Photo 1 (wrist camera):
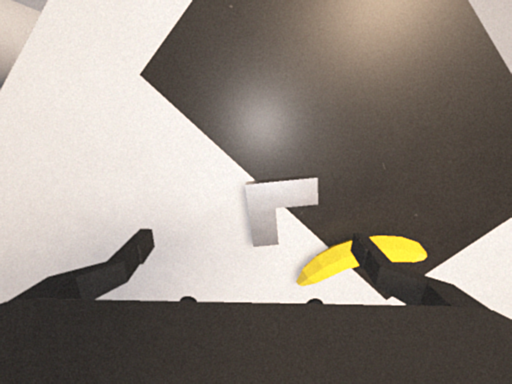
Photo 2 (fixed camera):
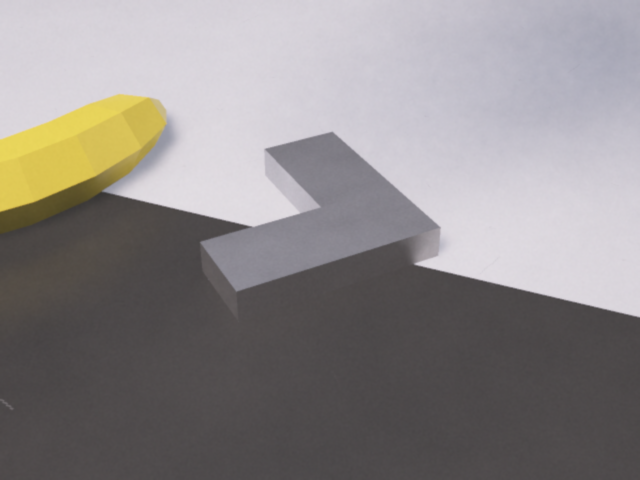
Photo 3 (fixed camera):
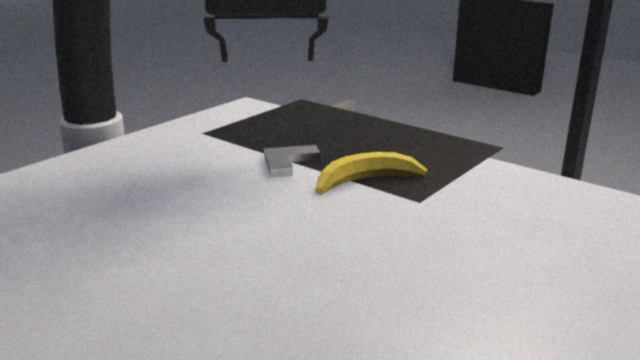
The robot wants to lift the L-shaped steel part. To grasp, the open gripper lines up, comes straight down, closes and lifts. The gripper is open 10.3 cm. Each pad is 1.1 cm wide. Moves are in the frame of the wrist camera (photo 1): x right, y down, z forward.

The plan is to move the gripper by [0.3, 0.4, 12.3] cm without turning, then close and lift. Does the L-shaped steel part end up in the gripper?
No.

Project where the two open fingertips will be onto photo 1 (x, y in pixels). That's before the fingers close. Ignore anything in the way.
[206, 219] and [307, 221]

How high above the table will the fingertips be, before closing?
1.4 cm

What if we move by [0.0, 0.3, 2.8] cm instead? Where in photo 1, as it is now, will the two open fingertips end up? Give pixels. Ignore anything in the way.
[172, 234] and [334, 237]

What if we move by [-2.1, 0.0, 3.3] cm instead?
[142, 228] and [299, 231]

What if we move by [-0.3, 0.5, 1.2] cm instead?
[157, 243] and [337, 246]

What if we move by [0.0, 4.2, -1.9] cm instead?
[135, 342] and [368, 346]

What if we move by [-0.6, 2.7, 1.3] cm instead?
[152, 281] and [331, 284]

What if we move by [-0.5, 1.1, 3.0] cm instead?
[165, 246] and [326, 249]

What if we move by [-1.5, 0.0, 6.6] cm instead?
[170, 222] and [299, 224]

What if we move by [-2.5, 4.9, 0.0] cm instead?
[105, 331] and [303, 334]
